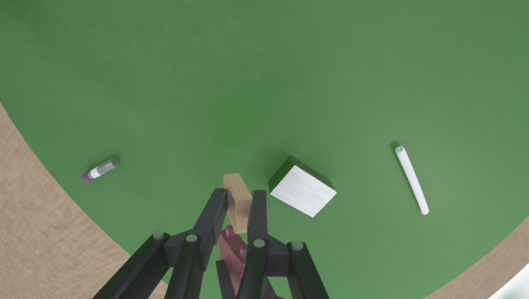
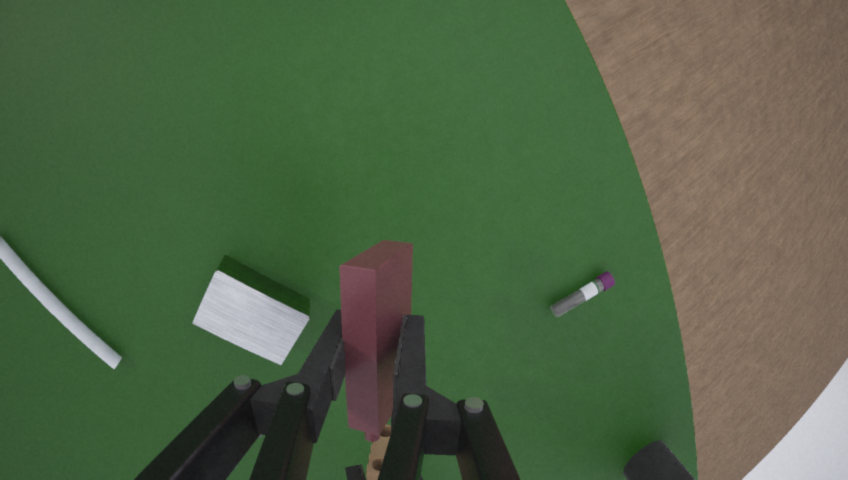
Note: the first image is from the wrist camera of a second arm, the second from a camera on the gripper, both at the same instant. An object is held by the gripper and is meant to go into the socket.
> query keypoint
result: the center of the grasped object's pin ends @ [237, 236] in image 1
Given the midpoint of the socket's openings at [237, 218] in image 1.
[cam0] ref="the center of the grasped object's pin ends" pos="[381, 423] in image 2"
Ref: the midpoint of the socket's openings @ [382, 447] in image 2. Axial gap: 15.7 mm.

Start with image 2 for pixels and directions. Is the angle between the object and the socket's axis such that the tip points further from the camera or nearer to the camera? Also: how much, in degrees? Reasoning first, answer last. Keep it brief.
Tip at [381, 423]
50 mm back along its center line: [379, 310]
If it were straight, that would be at [379, 320]
The difference has a component of 10.8 px further from the camera
At about 1.6 px/mm, that's 10.8 / 1.6 = 6.8 mm
Its back end leans asin(6.8 / 50) = 8° that way, so its tip points nearer to the camera
Final answer: 8° nearer
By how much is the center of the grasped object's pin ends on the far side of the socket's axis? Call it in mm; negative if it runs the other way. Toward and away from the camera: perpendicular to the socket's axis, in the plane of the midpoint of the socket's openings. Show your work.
Image 2: tip at [381, 423], socket at [382, 447]
Image 1: tip at [237, 236], socket at [237, 218]
Let g be the gap along the axis, d the offset away from image 2's camera, and s the offset to the right in image 2
s ≈ 0.0 mm
In image 2 it looks 9.8 mm out along the axis: 0.63 g + 0.78 d = 9.8
In image 1 it looks 12.2 mm out along the axis: 0.77 g - 0.63 d + 0.07 s = 12.2
Solving: g = 15.7 mm, d = -0.1 mm
Final answer: -0.1
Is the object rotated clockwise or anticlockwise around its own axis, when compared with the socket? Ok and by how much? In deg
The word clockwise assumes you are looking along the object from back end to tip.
14° clockwise
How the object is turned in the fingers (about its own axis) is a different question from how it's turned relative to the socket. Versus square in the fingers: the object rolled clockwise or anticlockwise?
Clockwise
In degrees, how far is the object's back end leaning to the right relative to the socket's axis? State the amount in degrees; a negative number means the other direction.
0
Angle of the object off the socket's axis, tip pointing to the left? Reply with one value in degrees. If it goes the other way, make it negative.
0
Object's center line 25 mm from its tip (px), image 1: [236, 257]
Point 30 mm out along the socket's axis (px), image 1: [237, 251]
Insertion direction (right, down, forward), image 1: [0.05, -0.91, -0.41]
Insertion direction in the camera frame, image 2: [-0.04, 0.93, 0.37]
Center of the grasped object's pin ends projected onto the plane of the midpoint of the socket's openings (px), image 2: [382, 447]
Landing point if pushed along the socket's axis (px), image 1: [237, 218]
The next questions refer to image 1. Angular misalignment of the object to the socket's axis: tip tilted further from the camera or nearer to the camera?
Nearer
